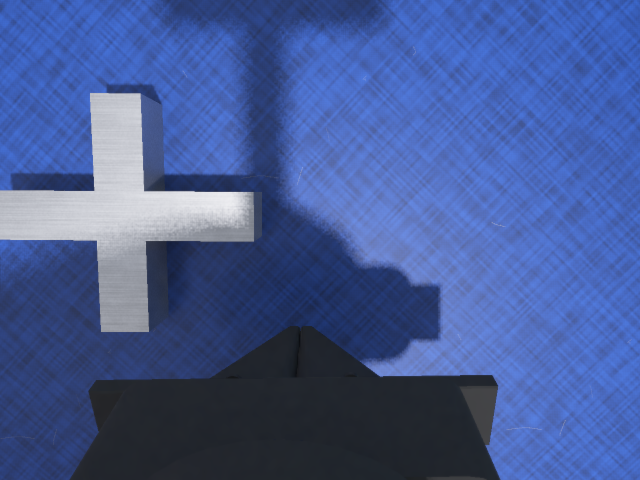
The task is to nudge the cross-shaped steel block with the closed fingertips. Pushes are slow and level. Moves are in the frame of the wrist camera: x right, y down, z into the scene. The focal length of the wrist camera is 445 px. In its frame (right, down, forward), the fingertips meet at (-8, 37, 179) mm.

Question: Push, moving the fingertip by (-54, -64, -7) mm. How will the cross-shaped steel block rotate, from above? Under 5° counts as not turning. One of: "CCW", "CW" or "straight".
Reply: CCW

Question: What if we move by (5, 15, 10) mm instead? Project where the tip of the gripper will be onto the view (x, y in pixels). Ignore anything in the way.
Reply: (313, 361)
